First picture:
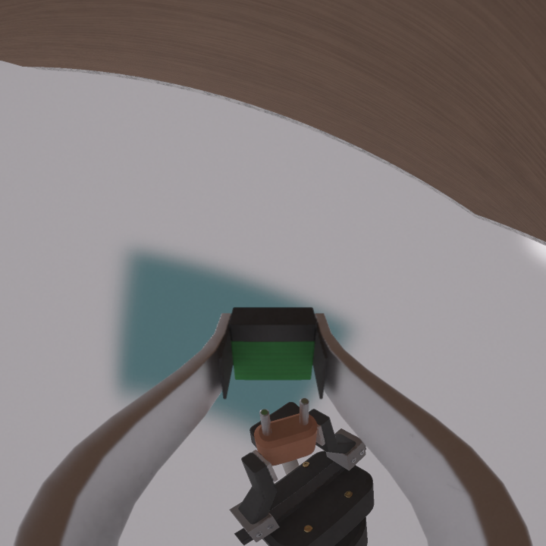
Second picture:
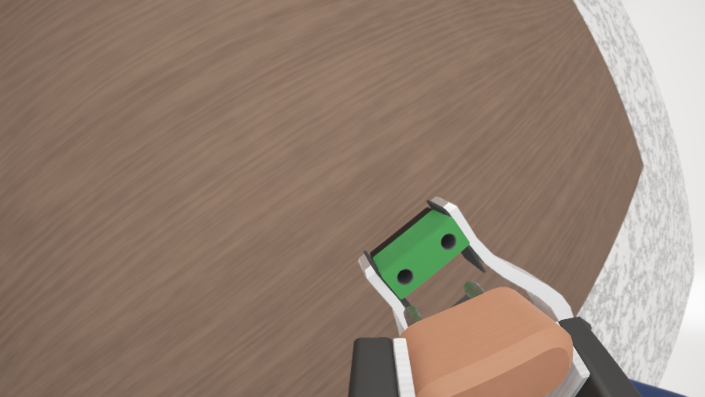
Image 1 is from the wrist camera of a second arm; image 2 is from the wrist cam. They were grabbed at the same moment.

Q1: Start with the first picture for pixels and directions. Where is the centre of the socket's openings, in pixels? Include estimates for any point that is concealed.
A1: [272, 370]
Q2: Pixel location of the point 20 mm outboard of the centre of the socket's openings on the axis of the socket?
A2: [272, 401]
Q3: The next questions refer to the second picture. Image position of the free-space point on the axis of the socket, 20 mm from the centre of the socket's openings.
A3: [448, 279]
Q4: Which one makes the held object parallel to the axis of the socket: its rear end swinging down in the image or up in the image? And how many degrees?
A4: down, 0.8°
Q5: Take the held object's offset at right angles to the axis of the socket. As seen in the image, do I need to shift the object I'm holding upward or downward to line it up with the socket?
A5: upward
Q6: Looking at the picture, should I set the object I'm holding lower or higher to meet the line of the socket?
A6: higher
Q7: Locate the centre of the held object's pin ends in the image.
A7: [440, 299]
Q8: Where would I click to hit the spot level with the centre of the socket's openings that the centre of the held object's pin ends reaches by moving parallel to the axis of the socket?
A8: [422, 278]
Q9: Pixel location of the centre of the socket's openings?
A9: [427, 259]
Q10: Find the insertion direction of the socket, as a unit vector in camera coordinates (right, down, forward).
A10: [-0.09, -0.11, 0.99]
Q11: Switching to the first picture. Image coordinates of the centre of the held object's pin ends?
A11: [284, 406]
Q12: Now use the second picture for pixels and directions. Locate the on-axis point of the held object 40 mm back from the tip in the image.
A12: [492, 377]
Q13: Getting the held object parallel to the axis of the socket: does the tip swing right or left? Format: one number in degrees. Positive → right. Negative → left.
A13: -5.1
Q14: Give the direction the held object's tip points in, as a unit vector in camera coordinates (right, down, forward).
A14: [-0.01, -0.10, 1.00]
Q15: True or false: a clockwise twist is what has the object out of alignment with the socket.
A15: True
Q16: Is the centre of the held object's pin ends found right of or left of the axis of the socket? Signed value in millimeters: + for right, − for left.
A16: -1
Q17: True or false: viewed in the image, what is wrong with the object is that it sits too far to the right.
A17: False
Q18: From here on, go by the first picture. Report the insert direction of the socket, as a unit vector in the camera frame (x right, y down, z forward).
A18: [0.00, -0.92, -0.40]
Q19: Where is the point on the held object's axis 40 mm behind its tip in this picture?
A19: [286, 446]
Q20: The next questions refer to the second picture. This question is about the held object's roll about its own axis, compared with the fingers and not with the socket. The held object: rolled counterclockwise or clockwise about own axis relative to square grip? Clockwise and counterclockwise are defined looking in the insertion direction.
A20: counterclockwise
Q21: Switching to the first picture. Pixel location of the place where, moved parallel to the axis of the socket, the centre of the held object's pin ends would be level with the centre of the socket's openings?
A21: [285, 377]
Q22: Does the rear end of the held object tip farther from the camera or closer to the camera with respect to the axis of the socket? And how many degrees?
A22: farther, 3.9°
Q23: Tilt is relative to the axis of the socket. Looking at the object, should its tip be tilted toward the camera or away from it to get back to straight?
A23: away
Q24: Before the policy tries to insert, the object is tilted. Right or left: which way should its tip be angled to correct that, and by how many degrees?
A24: Right, 3.4 degrees
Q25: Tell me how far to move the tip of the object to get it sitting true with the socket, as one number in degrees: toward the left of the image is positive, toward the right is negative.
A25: -3.4°
